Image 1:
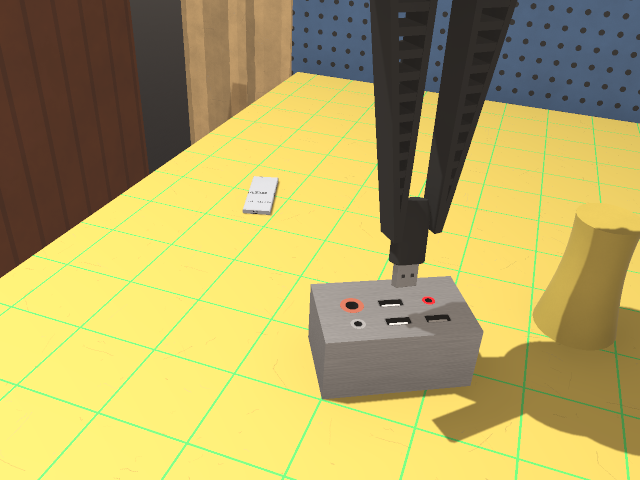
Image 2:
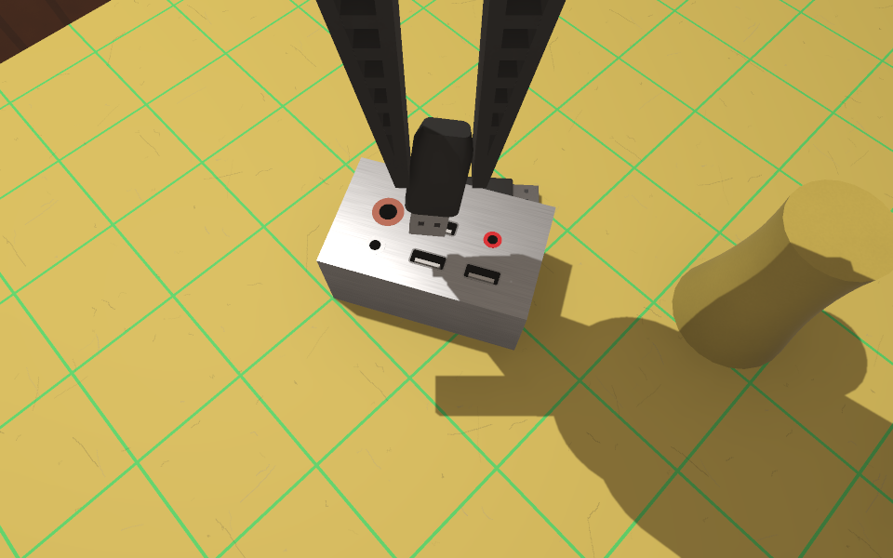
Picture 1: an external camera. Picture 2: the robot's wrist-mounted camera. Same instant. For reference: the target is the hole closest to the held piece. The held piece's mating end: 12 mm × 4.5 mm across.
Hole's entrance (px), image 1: (398, 321)
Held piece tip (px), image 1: (403, 285)
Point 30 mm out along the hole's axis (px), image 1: (405, 272)
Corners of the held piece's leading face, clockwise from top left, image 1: (390, 285), (411, 282), (416, 285), (396, 288)
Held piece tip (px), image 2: (426, 230)
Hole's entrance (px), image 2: (428, 259)
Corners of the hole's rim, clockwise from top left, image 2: (413, 249), (446, 257), (442, 270), (409, 261)
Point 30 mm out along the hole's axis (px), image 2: (426, 219)
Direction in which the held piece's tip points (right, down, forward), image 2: [-0.15, 0.60, 0.79]
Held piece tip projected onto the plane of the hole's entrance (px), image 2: (428, 259)
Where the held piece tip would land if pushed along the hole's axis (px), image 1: (398, 321)
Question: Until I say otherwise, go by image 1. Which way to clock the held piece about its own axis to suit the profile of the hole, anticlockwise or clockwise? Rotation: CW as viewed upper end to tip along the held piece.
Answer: Clockwise
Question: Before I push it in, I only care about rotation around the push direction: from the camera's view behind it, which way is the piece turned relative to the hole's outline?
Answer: Counterclockwise
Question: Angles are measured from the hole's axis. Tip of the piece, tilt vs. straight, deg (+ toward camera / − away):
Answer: 16°
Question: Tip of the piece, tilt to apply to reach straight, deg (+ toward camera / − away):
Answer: -16°
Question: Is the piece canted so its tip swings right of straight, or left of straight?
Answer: Right
